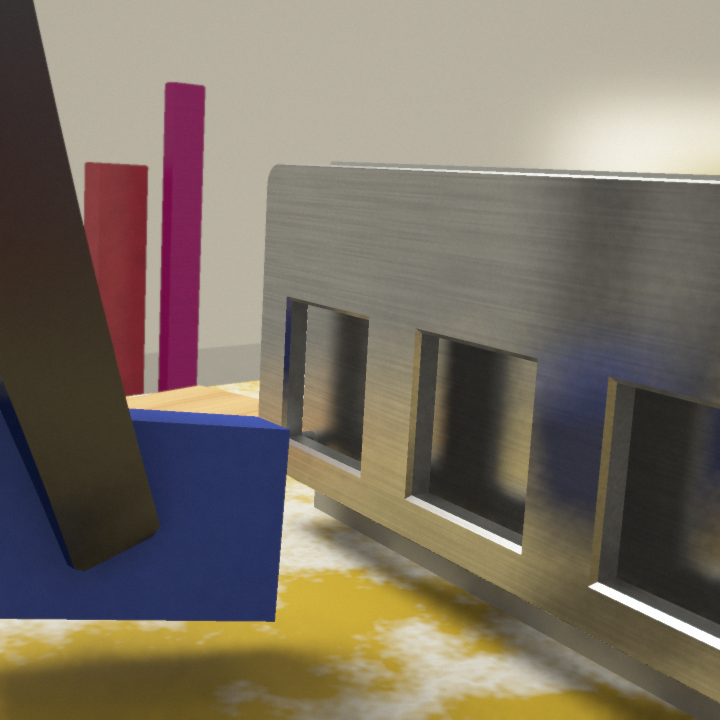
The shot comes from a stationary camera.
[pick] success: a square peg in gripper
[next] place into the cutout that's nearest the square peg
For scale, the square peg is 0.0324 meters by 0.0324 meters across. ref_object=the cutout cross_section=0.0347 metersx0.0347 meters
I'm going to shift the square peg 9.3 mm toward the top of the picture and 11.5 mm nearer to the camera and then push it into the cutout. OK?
No. Tilt the square peg's rear end 10° toward the bottom of the picture and 17° nearer to the camera, pivoting on its leading end. Roll it 9° clockwise, as seen from its rear end. Then make that move, and guide it straight in.
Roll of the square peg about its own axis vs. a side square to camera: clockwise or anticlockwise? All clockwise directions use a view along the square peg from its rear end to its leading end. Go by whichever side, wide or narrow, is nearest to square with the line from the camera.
clockwise
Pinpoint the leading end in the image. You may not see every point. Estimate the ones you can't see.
(265, 510)
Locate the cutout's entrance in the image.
(465, 434)
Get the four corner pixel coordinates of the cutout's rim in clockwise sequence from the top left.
(418, 333), (533, 363), (517, 547), (407, 495)
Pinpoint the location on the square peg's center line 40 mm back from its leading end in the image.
(36, 502)
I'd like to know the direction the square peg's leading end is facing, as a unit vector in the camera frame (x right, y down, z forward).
[0.96, 0.08, 0.27]
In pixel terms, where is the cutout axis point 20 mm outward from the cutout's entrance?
(381, 444)
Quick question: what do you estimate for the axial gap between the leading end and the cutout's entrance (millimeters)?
39.5 mm
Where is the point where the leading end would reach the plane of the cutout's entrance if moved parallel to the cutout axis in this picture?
(436, 486)
